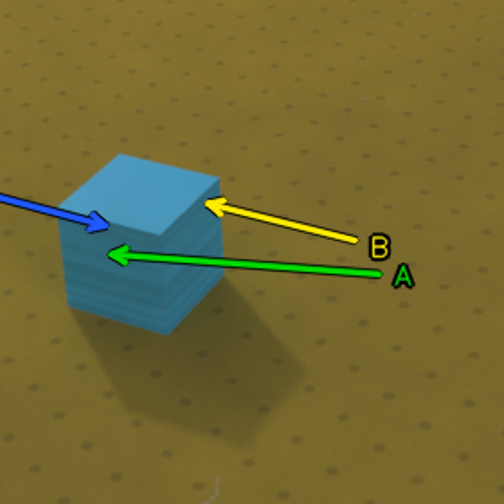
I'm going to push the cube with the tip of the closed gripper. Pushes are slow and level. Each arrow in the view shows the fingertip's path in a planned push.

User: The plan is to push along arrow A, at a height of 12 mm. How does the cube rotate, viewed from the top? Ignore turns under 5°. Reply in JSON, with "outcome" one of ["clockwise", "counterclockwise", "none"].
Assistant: {"outcome": "clockwise"}
